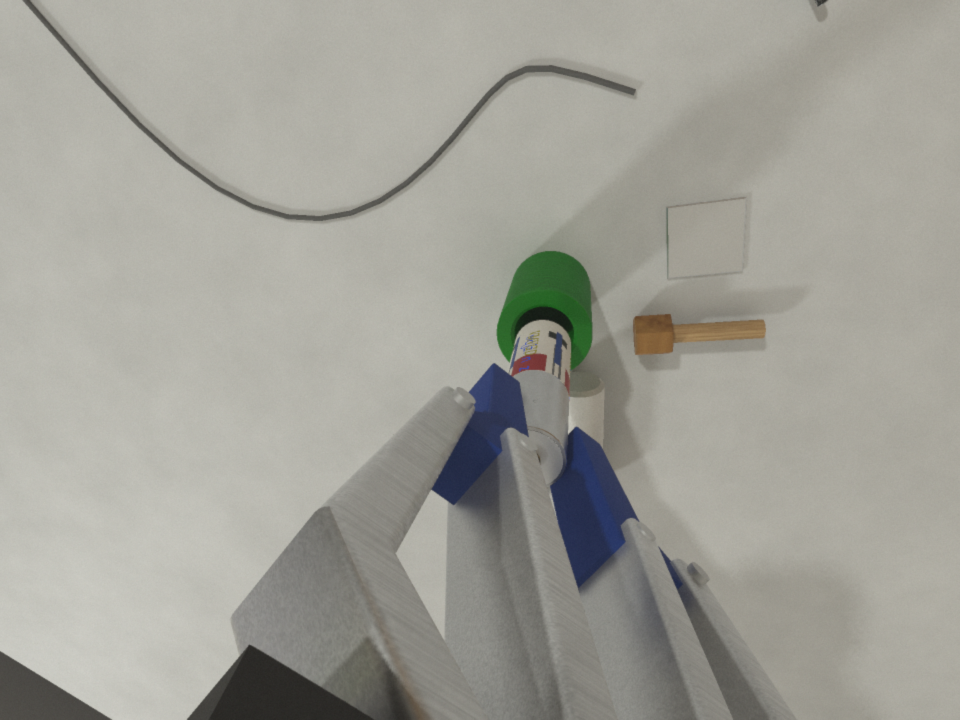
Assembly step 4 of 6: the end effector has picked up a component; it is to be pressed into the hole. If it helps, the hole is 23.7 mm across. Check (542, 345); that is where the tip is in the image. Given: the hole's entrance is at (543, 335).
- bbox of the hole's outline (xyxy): [514, 307, 574, 362]
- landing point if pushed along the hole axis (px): (544, 333)
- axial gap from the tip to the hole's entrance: 1.09 cm
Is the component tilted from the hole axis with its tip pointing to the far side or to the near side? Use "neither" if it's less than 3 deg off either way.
neither
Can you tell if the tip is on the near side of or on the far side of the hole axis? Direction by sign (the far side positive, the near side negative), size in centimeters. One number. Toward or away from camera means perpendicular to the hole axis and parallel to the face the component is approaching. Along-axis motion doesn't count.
-0.10
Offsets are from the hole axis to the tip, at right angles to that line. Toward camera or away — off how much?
1.0 mm toward the camera.
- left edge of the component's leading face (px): (515, 341)
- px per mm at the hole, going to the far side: 2.3
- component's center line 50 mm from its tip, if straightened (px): (532, 418)
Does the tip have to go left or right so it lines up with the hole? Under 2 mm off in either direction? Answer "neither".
neither
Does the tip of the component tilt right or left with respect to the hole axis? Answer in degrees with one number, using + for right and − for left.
0
